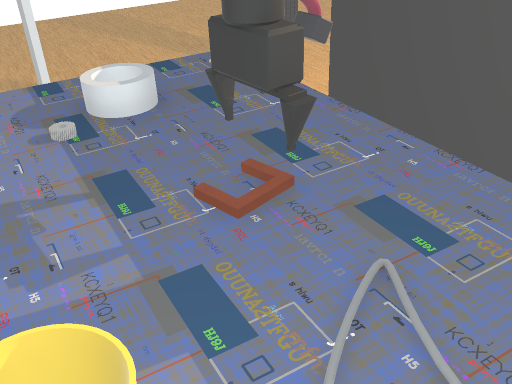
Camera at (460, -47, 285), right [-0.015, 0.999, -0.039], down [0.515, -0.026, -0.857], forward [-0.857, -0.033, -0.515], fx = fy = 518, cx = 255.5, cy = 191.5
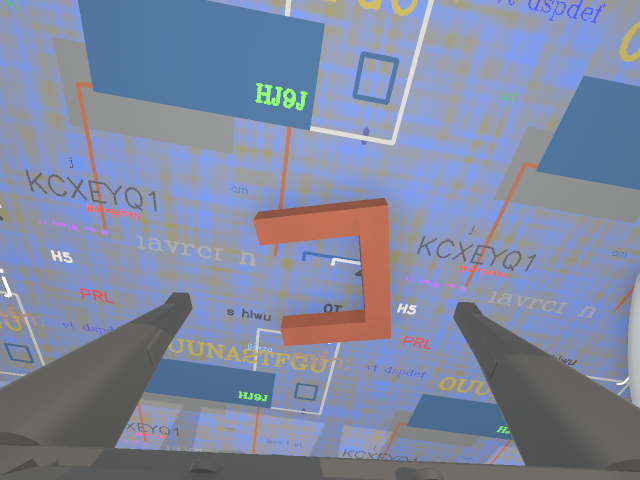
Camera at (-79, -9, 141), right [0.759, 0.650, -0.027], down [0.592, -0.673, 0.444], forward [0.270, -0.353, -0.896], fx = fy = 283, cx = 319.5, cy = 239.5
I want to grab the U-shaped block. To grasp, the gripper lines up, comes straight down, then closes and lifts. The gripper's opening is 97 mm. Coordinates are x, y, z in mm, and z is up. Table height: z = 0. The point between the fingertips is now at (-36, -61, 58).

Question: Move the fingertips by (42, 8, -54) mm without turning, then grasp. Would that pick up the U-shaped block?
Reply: Yes

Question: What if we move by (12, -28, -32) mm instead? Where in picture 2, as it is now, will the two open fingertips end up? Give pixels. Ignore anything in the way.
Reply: (212, 305) and (400, 312)

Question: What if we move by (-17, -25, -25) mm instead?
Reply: (157, 280) and (366, 287)

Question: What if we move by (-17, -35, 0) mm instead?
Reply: (111, 330) and (354, 339)

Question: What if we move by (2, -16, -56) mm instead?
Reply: (222, 257) and (393, 262)

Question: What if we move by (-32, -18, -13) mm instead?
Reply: (115, 264) and (354, 272)

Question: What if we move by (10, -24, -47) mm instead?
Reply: (222, 283) and (397, 289)

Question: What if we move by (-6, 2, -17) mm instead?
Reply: (198, 264) and (433, 271)

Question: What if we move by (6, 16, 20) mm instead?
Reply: (208, 321) and (542, 333)
